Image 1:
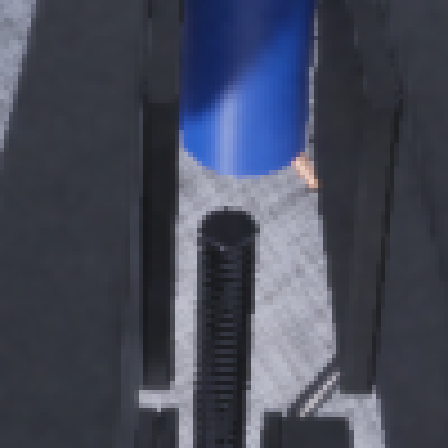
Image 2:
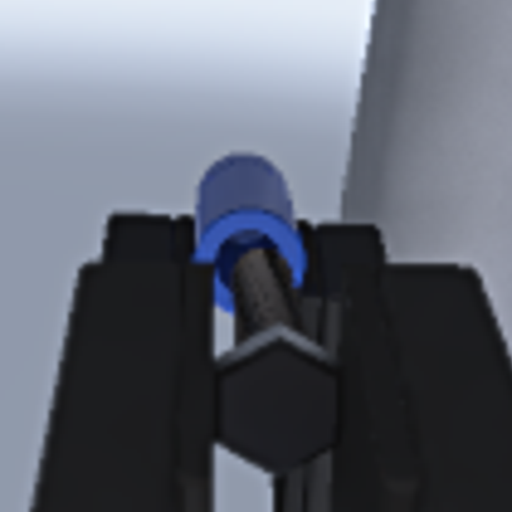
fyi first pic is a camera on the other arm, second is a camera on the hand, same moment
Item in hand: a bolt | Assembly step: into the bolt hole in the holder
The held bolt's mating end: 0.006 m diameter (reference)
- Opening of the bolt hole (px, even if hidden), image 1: (243, 139)
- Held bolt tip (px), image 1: (228, 225)
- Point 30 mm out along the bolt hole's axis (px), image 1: (232, 369)
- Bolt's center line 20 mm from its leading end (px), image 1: (222, 370)
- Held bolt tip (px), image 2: (262, 276)
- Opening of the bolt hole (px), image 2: (249, 263)
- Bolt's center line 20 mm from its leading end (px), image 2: (268, 328)
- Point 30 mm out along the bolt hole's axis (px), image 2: (256, 337)
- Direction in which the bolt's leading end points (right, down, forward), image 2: [0.02, -0.34, 0.94]
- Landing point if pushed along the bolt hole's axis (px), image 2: (258, 251)
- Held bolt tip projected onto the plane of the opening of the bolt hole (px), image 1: (232, 130)

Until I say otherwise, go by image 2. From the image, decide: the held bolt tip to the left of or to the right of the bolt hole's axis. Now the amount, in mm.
1.0 mm right

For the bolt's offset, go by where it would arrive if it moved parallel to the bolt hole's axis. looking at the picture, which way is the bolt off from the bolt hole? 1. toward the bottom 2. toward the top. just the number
2

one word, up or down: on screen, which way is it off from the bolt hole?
up
